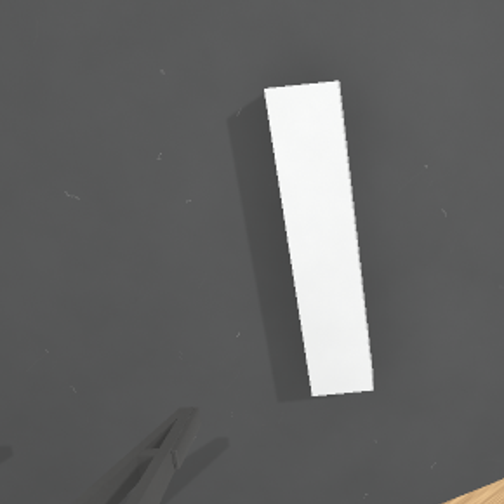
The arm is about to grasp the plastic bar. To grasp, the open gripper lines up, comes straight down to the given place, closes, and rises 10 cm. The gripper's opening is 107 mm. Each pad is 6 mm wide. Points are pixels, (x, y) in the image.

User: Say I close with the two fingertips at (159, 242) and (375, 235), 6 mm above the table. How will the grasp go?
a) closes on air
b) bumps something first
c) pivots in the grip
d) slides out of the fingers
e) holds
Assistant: e
